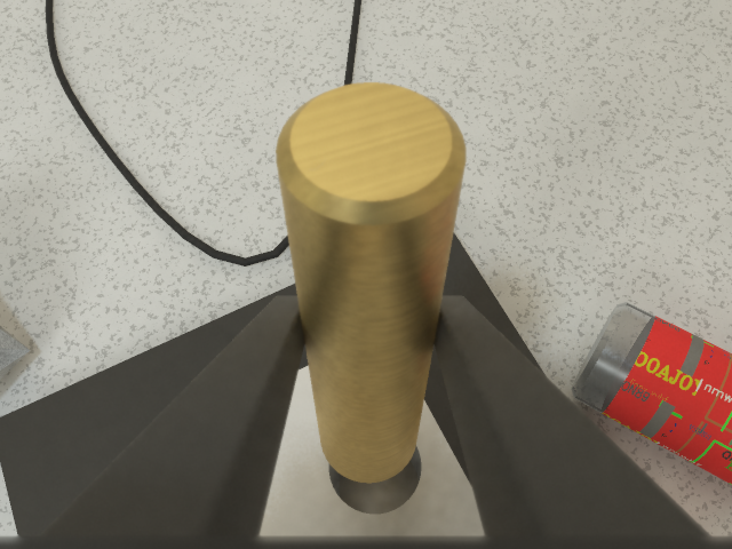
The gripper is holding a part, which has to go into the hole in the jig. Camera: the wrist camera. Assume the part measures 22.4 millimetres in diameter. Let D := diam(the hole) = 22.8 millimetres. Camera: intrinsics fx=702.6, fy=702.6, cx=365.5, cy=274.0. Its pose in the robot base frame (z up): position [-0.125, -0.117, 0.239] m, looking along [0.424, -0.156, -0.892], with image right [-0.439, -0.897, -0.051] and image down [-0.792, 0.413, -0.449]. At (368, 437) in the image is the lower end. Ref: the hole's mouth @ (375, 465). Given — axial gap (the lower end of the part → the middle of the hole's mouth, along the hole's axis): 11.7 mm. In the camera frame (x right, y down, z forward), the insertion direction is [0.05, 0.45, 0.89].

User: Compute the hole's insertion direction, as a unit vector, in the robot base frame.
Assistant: [0.00, 0.00, -1.00]
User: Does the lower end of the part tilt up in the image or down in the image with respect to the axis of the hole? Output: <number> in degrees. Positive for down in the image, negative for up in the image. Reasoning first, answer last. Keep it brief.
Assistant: Lower end at (368, 437)
50 mm back along its center line: (369, 336)
If it were straight, that would be at (354, 366)
The difference has a component of 30.0 px up in the image
At about 5.48 px/mm, that's 30.0 / 5.48 = 5.5 mm
Its rear end leans asin(5.5 / 50) = 6° that way, so its lower end points down in the image
Final answer: 6
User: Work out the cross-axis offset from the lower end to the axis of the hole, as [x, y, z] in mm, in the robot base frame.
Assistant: [-4.2, 0.9, 0.0]
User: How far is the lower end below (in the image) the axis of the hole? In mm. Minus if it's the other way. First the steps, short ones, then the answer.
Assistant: Lower end at (368, 437), hole at (375, 465)
Gap along the axis ≈ 11.7 mm
Pushed straight in, it lands at (370, 448)
Its miss has a component of 16.9 px up in the image
Scale that way ≈ 4.09 px/mm
Offset = 16.9 / 4.09 = 4.1 mm
Final answer: -4.1
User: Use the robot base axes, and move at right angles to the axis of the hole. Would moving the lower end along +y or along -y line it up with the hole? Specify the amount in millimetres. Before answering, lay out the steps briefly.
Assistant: Move right ≈ 1.0 mm, along [-0.44, -0.90, 0.00]
Move down in the image ≈ 4.1 mm, along [-0.90, 0.44, 0.00]
y: 1.0 × -0.9 + 4.1 × 0.44 = 0.9 mm
Final answer: +y, 0.9 mm
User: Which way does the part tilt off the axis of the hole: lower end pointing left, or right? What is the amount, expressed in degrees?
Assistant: left, 3°
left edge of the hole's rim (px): (328, 466)
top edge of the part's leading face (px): (368, 400)
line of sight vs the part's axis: 20°
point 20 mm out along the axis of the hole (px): (371, 447)
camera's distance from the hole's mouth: 17.9 cm
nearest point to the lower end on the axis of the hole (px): (373, 455)
